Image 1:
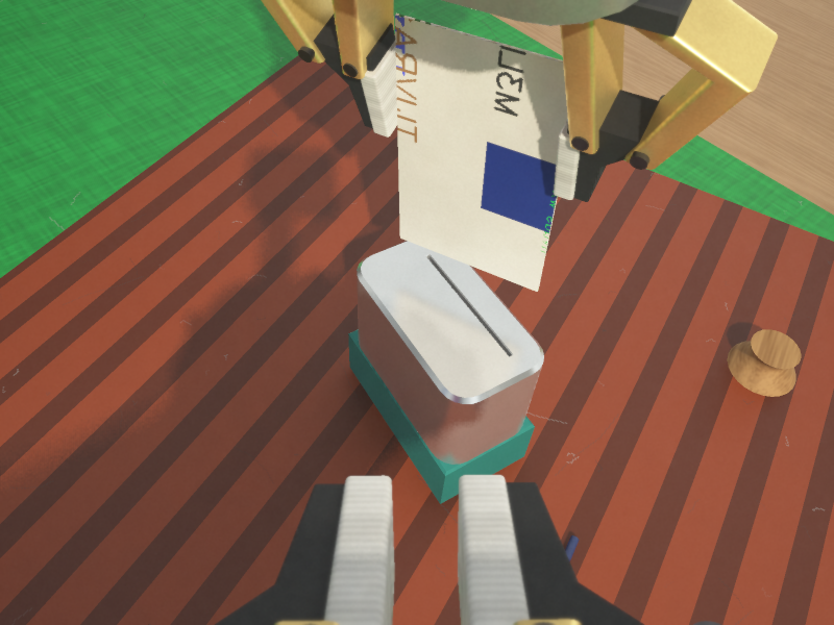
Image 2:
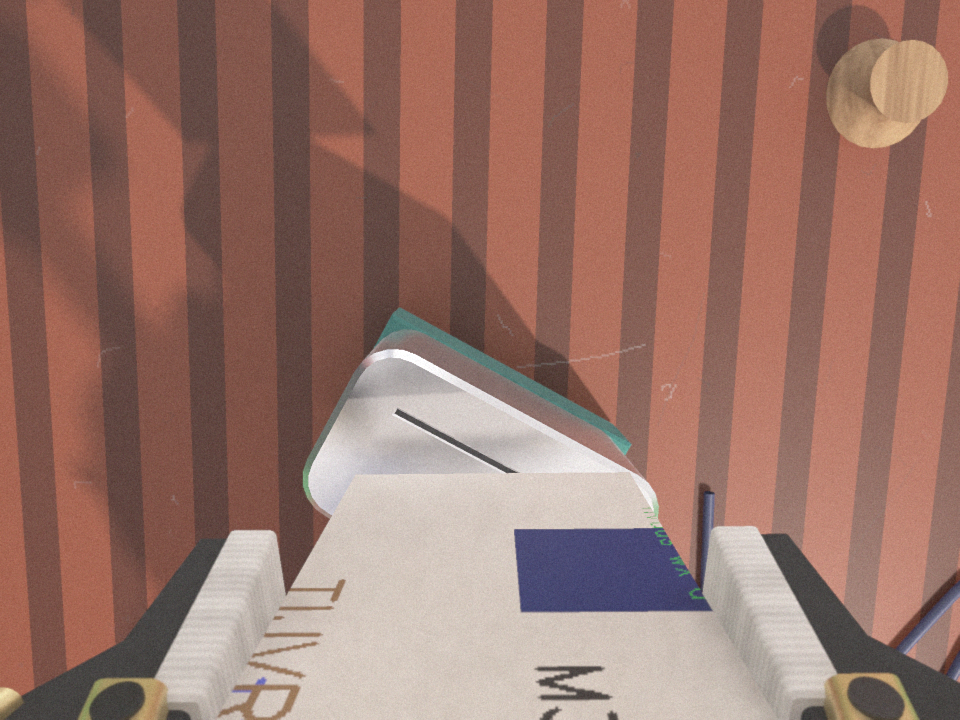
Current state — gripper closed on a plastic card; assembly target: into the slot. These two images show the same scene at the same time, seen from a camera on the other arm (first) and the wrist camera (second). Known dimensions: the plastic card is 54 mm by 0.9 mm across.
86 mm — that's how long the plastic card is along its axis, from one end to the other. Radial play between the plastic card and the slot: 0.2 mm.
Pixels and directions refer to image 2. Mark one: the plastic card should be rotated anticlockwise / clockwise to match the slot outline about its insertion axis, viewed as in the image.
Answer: clockwise
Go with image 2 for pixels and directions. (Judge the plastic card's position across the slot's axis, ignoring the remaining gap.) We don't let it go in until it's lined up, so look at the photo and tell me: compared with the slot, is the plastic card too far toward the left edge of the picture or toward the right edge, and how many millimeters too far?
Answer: Toward the left edge, 2.9 mm
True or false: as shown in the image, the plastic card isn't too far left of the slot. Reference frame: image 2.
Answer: False
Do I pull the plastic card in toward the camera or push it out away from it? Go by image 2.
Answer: Push it out away from the camera, 4.2 mm.
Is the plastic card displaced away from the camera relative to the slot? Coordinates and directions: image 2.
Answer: No
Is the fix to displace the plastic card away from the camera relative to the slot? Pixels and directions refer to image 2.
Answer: Yes
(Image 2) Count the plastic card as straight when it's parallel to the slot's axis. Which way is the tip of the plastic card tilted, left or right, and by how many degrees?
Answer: Right, 2.7 degrees
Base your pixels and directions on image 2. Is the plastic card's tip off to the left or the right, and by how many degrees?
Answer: The right, 2.7°
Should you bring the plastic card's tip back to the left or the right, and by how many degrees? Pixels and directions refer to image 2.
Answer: The left, 2.7°
